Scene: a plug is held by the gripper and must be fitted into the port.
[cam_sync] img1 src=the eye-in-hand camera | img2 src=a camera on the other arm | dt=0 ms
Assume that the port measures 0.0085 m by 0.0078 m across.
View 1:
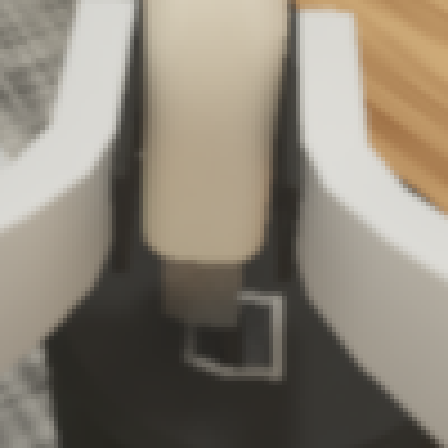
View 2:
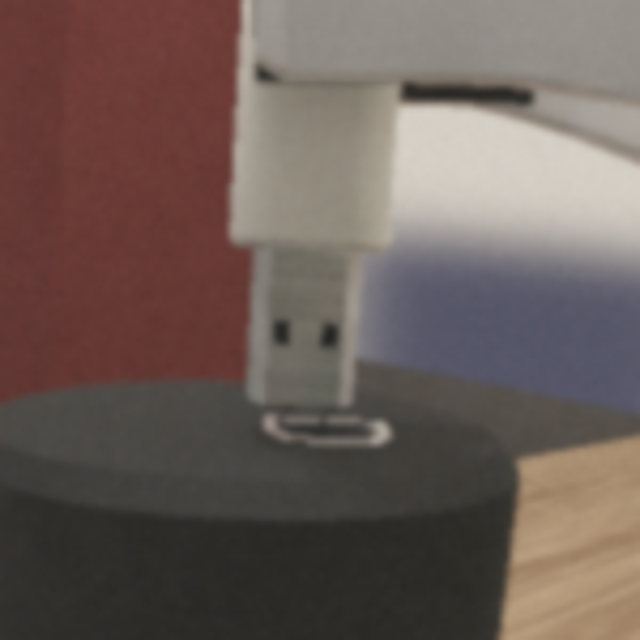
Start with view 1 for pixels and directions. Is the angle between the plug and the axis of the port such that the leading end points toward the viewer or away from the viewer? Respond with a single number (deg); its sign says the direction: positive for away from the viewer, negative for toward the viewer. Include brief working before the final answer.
Leading end at (200, 294)
30 mm back along its center line: (212, 69)
If it were straight, that would be at (212, 69)
The difference has a component of 0.0 px away from the viewer
At about 8.19 px/mm, that's 0.0 / 8.19 = 0.0 mm
Its back end leans asin(0.0 / 30) = 0° that way
So: 0

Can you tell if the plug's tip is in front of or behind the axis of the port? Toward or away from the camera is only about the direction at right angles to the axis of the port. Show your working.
View 1: leading end at (200, 294), port at (233, 333)
View 2: leading end at (299, 401), port at (327, 430)
Let g be the gap along the axis, d the offset away from view 1's camera, and s the offset to the right in view 1
s ≈ -3.5 mm
In view 1 it looks 3.6 mm out along the axis: 0.58 g + 0.81 d + 0.02 s = 3.6
In view 2 it looks 2.1 mm out along the axis: 0.98 g - 0.01 d + 0.19 s = 2.1
Solving: g = 2.8 mm, d = 2.5 mm
So: Behind

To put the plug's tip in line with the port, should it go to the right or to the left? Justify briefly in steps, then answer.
Leading end at (200, 294), port at (233, 333)
Gap along the axis ≈ 2.8 mm
Pushed straight in, it lands at (200, 311)
Its miss has a component of 35.1 px to the left
Scale that way ≈ 10.01 px/mm
Offset = 35.1 / 10.01 = 3.5 mm
So: Right
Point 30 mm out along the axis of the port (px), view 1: (252, 119)
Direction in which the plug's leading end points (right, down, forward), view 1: [-0.10, 0.81, 0.58]
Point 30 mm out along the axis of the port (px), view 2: (351, 59)
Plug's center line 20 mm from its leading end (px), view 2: (314, 143)
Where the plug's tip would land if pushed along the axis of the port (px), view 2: (296, 437)

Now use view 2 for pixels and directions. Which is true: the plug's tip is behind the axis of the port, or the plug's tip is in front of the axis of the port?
In front

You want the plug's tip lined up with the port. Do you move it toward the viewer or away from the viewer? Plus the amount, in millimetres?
Away, 3.6 mm
